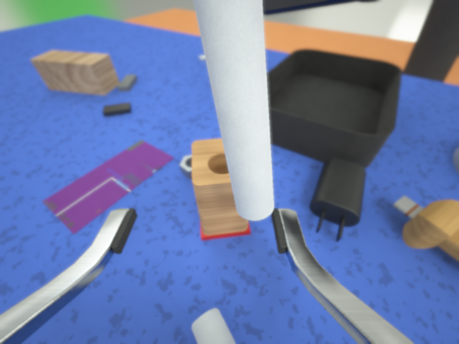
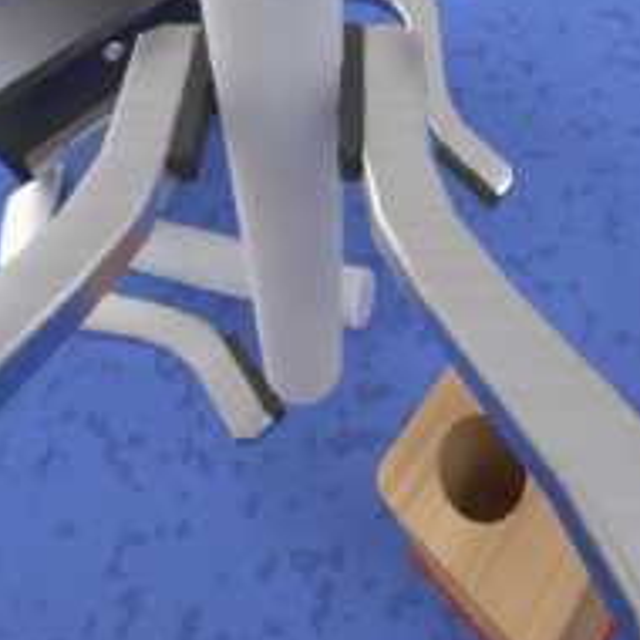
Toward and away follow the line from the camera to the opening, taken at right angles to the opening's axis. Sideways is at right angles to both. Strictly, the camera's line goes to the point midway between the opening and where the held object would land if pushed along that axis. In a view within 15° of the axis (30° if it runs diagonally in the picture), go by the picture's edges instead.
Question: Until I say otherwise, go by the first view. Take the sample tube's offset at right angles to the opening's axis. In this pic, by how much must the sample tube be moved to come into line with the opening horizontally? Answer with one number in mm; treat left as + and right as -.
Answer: +15.7 mm
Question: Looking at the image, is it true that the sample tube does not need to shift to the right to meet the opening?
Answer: Yes
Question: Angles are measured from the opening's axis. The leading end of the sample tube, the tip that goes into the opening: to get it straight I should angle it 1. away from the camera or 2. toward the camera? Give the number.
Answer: 1
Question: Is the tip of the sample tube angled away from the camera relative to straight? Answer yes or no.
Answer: no
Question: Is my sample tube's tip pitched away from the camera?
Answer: No.
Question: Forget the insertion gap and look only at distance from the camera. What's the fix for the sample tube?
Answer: Move it away from the camera.
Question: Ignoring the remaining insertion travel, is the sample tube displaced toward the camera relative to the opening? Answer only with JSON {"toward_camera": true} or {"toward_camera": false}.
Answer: {"toward_camera": true}
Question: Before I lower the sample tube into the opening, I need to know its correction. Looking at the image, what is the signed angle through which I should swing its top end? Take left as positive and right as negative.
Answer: -10°
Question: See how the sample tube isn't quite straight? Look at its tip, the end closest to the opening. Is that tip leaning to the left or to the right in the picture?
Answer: Right
